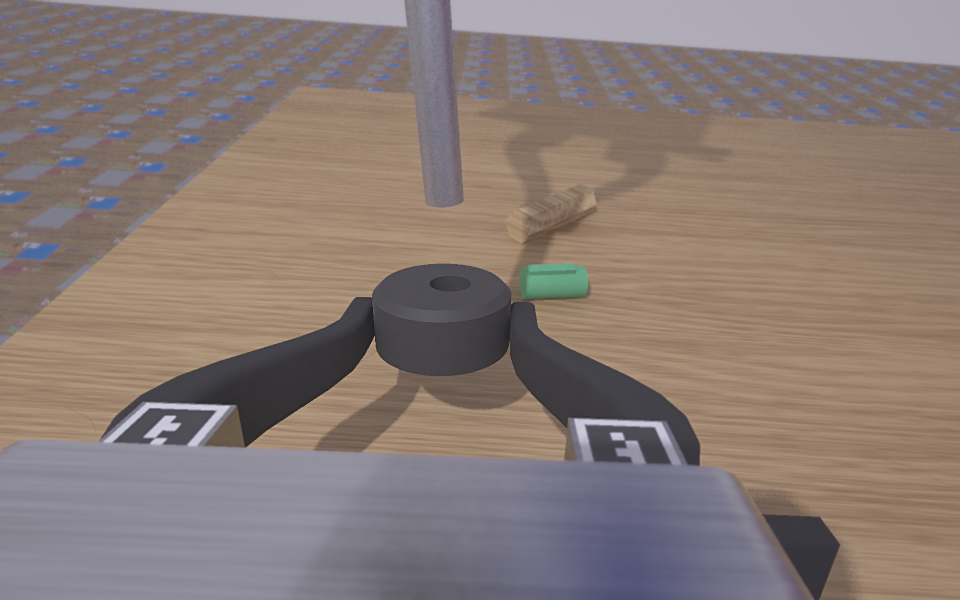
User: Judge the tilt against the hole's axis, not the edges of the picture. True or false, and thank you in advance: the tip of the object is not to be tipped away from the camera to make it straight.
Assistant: True

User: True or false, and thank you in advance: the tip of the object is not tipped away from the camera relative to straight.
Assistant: False

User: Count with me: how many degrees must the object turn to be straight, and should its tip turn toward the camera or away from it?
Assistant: 5 degrees, toward the camera.

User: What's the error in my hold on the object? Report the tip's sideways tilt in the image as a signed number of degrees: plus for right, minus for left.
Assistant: 4°

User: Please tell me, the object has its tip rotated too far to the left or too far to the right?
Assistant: Too far to the right.

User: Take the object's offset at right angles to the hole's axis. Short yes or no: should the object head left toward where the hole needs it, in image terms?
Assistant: No

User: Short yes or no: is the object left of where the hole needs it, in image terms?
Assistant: Yes

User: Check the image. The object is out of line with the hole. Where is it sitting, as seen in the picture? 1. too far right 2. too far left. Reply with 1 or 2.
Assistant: 2

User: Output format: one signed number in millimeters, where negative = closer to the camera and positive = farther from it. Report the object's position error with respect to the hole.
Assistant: -4.0

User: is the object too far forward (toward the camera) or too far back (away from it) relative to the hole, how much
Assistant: too far forward, 4.0 mm

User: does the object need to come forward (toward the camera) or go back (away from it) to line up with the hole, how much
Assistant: back, 4.0 mm
